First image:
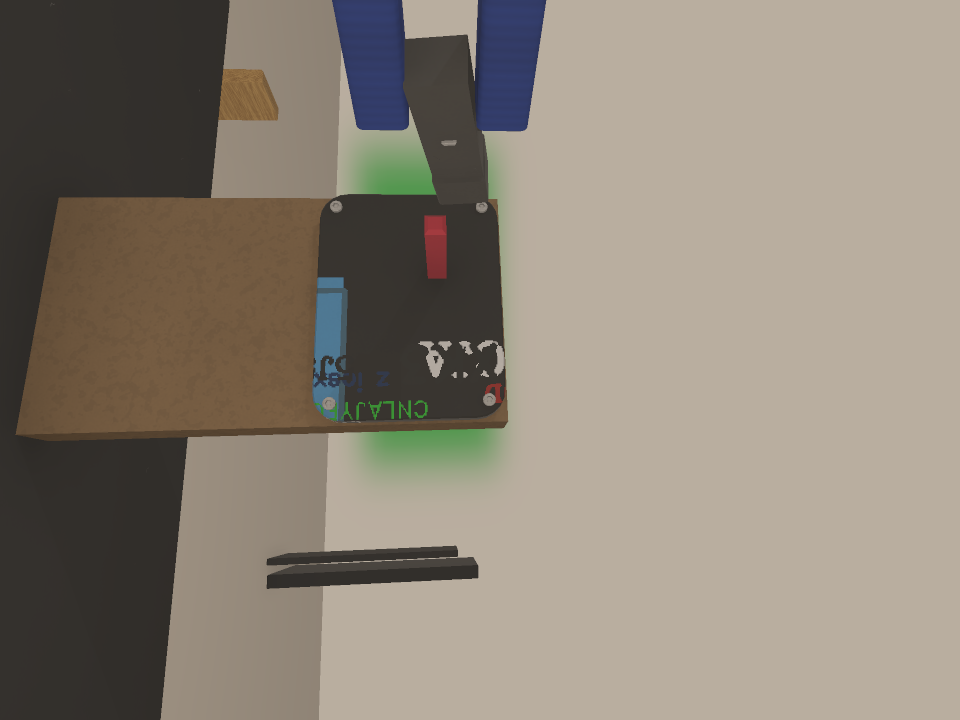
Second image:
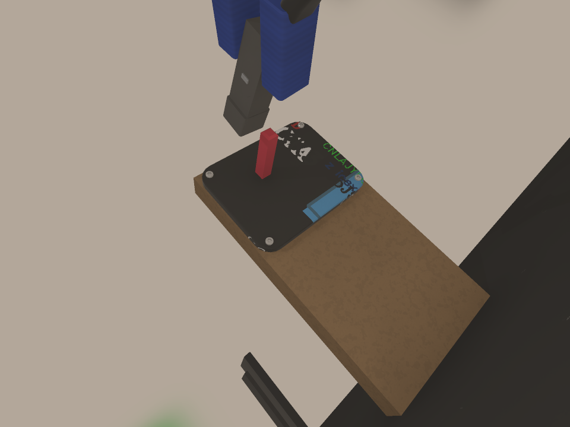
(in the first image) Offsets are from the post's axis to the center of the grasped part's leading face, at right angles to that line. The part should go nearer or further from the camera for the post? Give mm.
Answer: Nearer, 10.1 mm.
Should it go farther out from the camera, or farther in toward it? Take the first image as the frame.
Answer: Farther in toward the camera, 10.1 mm.
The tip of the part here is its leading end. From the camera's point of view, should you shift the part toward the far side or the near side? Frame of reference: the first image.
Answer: The near side
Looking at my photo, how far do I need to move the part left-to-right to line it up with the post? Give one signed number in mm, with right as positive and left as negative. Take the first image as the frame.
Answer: -7.8 mm
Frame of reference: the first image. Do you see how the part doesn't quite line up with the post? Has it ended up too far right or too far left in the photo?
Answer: It's ended up too far right.
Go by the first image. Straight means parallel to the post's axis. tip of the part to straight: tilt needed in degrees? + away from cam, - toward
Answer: -3.9°
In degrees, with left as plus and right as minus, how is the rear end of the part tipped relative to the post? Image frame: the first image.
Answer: +8.5°
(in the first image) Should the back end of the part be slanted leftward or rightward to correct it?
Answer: It should be slanted rightward.
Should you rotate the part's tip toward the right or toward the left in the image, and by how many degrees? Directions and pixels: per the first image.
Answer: Toward the left, 8.5°
